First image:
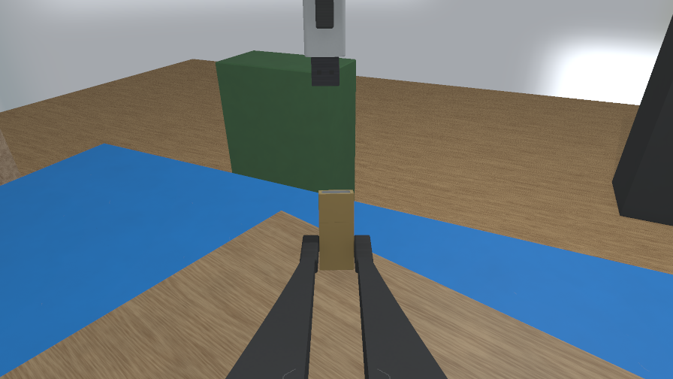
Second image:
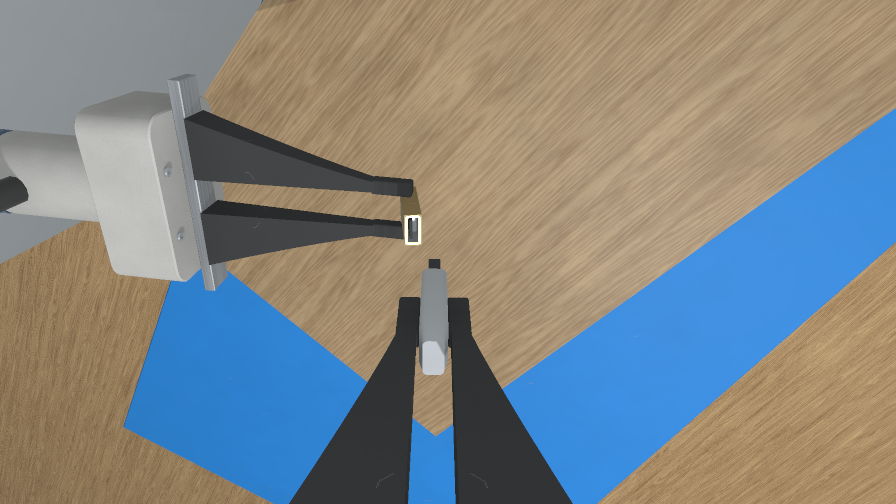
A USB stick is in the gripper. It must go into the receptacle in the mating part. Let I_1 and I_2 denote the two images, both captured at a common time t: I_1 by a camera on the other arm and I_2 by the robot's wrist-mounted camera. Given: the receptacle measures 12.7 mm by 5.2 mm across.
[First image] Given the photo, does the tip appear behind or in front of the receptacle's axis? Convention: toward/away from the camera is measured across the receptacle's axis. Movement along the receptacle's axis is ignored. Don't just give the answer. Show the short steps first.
The first image: tip at x=325, y=85, receptacle at x=335, y=191
The second image: tip at x=434, y=272, receptacle at x=413, y=230
Let g be the gap along the axis, d the offset away from the first image's camera, and s the offset to the right in the first image
s ≈ -4.1 mm
In the first image it looks 46.4 mm out along the axis: 0.98 g + 0.22 d = 46.4
In the second image it looks 5.5 mm across the axis (right is positive): 0.99 d - 0.16 s = 5.5
Solving: g = 46.2 mm, d = 4.9 mm
=> behind
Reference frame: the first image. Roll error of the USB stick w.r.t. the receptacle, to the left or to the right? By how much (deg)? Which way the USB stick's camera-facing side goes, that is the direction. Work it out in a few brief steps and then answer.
Across its tip, its midline runs from x=311, y=85 to x=339, y=85
Matched to the receptacle, that would run from x=311, y=85 to x=339, y=85
So it's rolled about 0°
=> 0 degrees
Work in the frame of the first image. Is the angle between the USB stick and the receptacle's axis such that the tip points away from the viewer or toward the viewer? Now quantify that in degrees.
6 degrees away
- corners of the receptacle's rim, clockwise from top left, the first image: x=321, y=190, x=349, y=190, x=350, y=193, x=321, y=193
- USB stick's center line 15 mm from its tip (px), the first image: x=324, y=49
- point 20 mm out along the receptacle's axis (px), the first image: x=335, y=147
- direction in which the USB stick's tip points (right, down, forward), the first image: [0.01, 0.95, 0.32]
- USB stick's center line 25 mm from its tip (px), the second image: x=434, y=308
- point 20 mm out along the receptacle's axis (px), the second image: x=416, y=250
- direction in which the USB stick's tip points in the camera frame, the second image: [-0.02, -0.47, 0.88]
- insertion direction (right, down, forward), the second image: [-0.13, -0.47, 0.88]
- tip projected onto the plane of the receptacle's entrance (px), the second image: x=423, y=222
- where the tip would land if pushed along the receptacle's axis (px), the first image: x=326, y=189
